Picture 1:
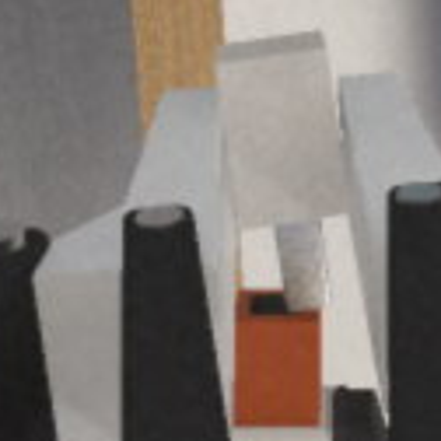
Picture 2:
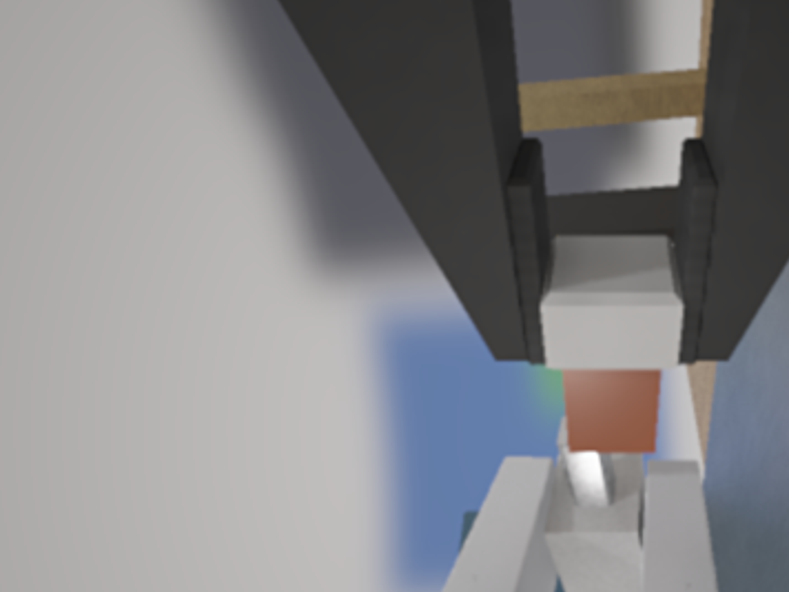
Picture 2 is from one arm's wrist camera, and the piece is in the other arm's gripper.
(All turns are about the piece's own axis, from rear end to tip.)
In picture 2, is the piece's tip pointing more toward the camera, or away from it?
Toward
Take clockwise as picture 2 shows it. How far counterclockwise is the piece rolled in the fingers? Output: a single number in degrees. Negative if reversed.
0
